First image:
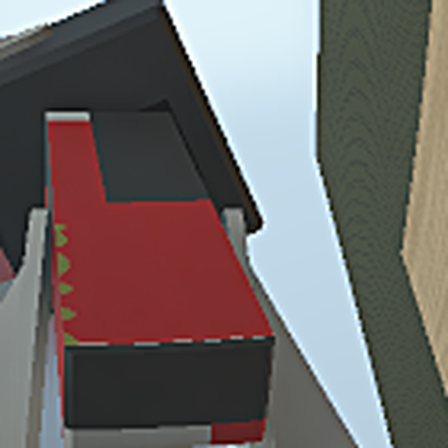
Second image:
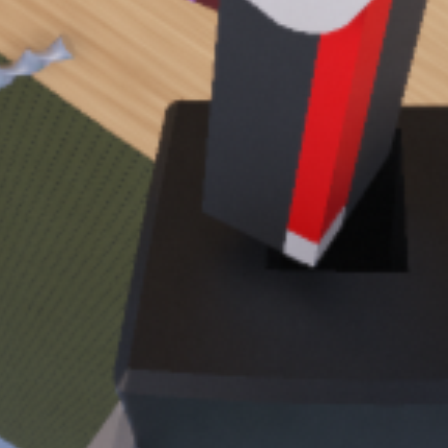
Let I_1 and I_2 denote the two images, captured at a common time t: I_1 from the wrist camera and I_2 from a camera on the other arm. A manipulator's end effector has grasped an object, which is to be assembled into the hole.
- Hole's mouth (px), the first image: [125, 164]
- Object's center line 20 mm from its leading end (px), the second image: [320, 67]
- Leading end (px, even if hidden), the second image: [299, 186]

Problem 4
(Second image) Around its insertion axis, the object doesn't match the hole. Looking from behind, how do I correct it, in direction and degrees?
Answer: Counter-clockwise by 25°

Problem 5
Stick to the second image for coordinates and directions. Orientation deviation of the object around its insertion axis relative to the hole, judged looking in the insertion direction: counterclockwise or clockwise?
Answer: clockwise
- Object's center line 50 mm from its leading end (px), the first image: [137, 277]

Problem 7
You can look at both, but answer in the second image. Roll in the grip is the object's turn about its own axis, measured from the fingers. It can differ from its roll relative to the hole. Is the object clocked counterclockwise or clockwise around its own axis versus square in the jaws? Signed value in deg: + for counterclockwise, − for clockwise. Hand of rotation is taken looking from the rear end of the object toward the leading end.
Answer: -2

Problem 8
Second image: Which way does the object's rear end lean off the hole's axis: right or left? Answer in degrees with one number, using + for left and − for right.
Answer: -7
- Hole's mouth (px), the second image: [338, 195]

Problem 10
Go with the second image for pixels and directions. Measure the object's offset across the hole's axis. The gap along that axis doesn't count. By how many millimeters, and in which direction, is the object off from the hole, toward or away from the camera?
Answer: 1 mm toward the camera

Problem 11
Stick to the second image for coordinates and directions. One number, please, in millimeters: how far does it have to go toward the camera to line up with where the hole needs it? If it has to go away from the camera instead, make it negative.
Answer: -1 mm

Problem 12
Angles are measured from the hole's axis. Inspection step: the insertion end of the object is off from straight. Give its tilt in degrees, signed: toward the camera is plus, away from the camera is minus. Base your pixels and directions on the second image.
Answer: 2°

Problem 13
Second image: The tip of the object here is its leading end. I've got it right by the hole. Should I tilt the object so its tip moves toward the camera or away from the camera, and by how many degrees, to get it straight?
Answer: Tip away from the camera, 2°
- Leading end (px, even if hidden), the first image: [107, 149]
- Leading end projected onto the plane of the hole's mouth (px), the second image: [299, 203]
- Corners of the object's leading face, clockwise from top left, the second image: [290, 118], [380, 159], [309, 263], [210, 214]

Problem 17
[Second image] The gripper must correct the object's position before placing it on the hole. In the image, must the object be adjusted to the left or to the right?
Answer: To the right

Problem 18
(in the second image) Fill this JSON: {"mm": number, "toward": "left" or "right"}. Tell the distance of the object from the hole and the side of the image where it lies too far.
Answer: {"mm": 5, "toward": "left"}
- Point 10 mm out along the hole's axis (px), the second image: [339, 143]
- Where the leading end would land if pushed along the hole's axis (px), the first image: [107, 145]
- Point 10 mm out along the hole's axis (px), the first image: [126, 180]

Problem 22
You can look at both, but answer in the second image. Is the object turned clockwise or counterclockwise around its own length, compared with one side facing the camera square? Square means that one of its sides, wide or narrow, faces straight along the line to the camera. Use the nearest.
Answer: Clockwise
